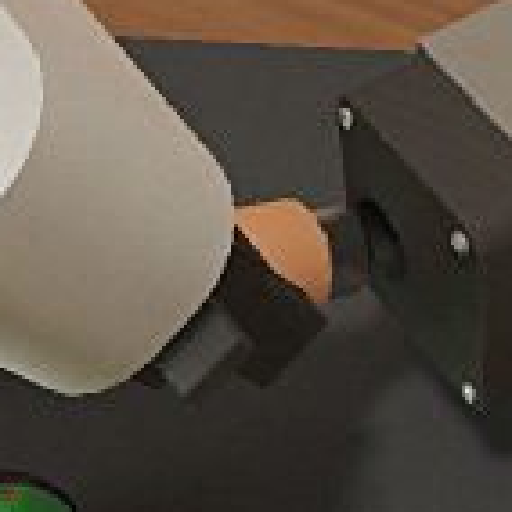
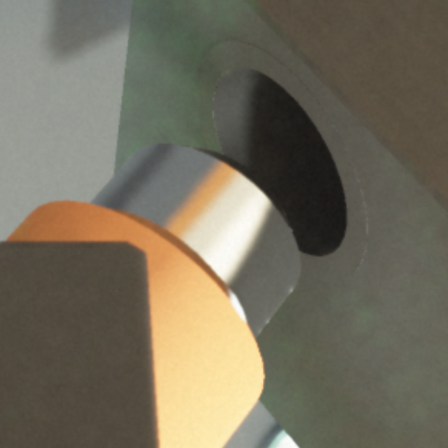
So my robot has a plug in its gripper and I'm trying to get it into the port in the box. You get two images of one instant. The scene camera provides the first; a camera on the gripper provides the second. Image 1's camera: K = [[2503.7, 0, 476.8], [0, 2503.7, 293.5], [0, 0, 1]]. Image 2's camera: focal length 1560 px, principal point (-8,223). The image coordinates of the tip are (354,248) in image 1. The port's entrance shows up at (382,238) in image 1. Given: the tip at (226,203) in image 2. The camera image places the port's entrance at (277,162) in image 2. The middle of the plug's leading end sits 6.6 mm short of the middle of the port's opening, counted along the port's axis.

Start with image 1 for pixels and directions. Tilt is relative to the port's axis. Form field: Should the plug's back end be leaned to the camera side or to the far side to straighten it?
The back end should be leaned 15° to the far side.

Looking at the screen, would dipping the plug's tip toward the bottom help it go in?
No

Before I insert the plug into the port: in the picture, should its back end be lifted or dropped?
Dropped

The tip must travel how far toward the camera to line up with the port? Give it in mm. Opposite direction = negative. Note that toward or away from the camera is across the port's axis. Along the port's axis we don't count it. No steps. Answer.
-1
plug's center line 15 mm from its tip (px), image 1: (292,260)
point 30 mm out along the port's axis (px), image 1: (255,301)
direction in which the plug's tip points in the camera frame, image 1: [0.80, -0.17, 0.57]
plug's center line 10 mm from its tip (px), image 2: (164,279)
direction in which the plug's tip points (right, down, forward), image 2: [0.61, -0.66, 0.45]
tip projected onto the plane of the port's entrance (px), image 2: (284,171)
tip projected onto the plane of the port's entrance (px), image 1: (381,234)

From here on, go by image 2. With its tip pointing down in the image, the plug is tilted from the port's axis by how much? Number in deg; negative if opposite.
-18

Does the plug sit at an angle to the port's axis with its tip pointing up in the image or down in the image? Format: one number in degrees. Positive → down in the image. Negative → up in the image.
-18

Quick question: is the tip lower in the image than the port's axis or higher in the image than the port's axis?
lower

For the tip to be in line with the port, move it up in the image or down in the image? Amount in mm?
up, 1 mm
